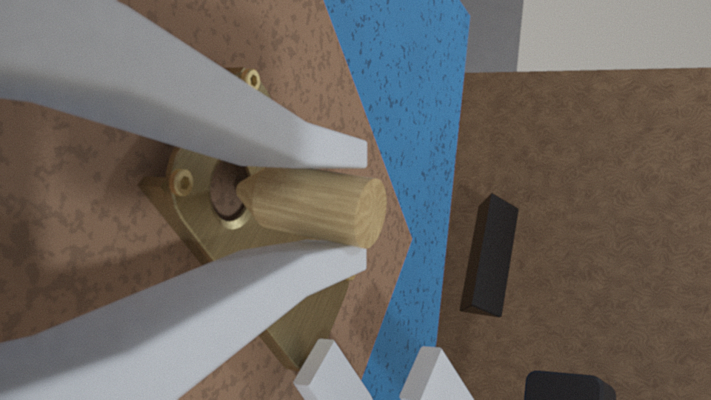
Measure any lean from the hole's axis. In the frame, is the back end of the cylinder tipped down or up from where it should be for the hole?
down
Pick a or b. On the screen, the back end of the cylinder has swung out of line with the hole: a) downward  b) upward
a
